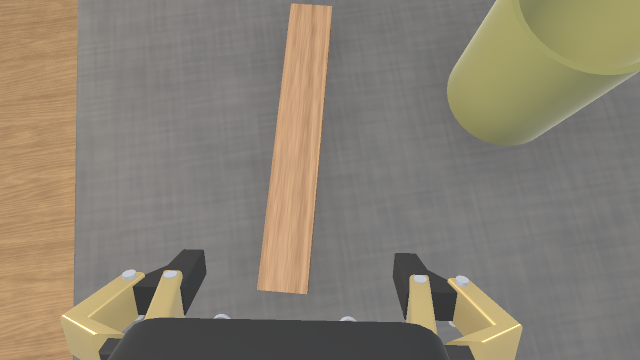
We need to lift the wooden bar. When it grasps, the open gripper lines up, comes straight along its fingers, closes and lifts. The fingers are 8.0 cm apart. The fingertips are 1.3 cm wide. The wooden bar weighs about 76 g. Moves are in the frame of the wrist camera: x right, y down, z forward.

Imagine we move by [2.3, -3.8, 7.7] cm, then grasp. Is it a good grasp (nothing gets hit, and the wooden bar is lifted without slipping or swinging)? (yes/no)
no

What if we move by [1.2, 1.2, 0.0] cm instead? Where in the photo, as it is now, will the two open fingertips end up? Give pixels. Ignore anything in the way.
[234, 291] and [422, 294]

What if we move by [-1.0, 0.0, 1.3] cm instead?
[191, 256] and [366, 259]
